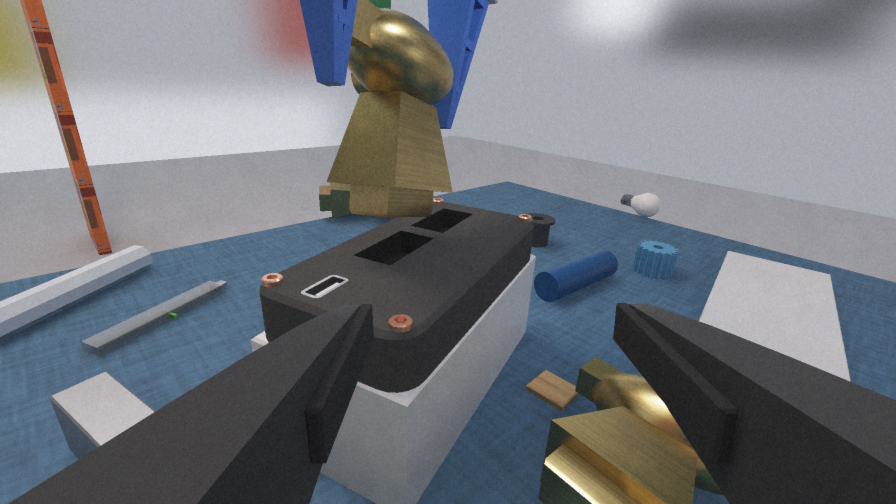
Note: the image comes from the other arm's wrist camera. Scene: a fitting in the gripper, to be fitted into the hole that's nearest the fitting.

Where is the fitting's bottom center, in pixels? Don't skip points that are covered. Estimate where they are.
(393, 215)

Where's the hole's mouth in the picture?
(396, 246)

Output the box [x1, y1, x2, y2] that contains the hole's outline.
[352, 230, 434, 265]

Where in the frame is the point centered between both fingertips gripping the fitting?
(398, 110)

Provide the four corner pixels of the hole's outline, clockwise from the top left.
(352, 255), (401, 230), (434, 238), (390, 265)

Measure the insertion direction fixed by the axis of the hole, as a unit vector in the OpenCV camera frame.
[-0.05, 0.92, 0.39]

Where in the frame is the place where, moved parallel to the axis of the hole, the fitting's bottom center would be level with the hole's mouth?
(393, 250)

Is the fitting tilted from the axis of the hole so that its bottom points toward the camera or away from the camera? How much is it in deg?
Toward, 15°

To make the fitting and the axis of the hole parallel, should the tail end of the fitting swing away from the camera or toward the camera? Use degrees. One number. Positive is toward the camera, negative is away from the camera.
15

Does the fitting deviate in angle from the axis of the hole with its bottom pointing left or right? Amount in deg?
Left, 4°

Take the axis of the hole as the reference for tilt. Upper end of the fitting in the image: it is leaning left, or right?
right

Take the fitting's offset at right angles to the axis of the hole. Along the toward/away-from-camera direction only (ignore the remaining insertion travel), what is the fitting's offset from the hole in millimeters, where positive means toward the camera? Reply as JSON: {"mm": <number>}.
{"mm": 4.1}

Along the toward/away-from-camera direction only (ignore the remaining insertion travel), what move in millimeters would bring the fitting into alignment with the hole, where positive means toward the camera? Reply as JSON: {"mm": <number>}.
{"mm": -4.1}

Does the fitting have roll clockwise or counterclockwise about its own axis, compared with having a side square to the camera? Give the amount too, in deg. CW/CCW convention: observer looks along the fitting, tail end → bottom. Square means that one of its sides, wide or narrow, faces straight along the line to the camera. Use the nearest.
Clockwise, 33°

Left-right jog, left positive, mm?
-1.0 mm

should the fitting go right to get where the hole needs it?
yes

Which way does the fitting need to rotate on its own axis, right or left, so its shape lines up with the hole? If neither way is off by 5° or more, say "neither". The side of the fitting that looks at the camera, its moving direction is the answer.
neither
